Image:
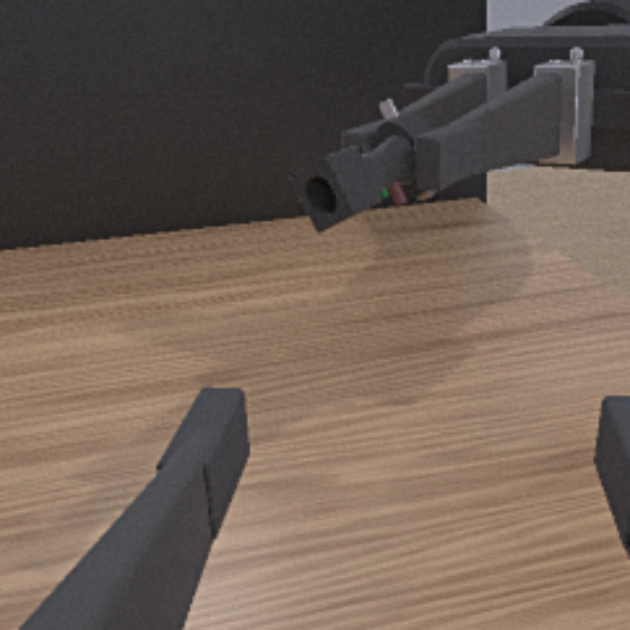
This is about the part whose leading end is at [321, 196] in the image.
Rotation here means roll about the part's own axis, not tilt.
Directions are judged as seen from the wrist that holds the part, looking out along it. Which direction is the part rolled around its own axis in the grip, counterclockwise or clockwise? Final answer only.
clockwise
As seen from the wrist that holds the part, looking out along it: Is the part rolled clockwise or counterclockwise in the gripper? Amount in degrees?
clockwise, 26°
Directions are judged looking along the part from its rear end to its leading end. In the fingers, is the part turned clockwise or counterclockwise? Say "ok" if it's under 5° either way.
clockwise
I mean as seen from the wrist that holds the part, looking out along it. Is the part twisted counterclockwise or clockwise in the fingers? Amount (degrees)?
clockwise, 26°
